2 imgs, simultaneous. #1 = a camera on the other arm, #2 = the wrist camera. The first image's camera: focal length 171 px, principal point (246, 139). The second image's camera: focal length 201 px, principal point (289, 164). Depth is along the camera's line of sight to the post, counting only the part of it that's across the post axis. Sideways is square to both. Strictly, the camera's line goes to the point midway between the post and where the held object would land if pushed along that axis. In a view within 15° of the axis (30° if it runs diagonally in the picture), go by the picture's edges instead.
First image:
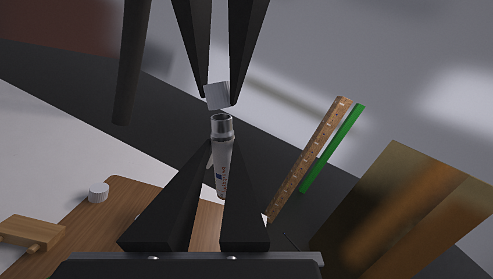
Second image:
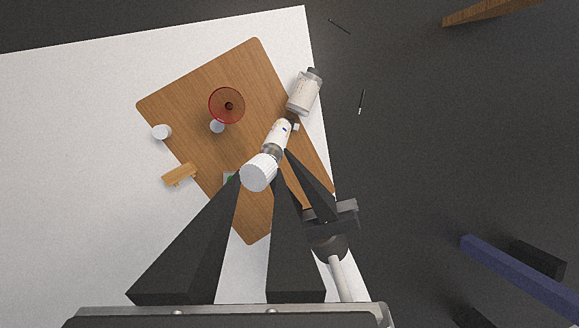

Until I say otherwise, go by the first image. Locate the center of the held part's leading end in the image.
(222, 107)
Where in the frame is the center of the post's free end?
(221, 116)
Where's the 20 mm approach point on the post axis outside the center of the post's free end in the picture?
(219, 95)
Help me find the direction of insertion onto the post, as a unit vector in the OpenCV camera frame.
[0.00, 0.89, 0.46]
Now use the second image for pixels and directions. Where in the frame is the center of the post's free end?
(267, 163)
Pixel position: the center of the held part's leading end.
(265, 166)
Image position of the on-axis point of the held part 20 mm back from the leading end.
(253, 177)
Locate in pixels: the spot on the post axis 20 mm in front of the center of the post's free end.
(262, 176)
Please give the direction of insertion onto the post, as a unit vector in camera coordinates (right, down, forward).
[0.11, -0.51, 0.85]
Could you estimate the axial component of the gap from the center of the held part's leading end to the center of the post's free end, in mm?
8.4 mm
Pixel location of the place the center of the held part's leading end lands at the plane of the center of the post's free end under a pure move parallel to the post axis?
(267, 161)
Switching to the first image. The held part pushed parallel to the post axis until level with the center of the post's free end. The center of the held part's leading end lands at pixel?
(222, 116)
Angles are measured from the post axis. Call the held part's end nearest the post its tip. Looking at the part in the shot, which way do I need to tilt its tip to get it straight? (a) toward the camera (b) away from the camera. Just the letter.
b
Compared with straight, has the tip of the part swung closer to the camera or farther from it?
closer
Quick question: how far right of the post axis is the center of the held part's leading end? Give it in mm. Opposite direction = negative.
1.3
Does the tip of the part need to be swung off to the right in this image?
No.
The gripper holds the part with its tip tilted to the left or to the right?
The tip is tilted to the right.
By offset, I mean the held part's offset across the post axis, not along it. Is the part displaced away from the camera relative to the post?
Yes
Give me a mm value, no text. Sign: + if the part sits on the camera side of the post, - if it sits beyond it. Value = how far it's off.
-1.9
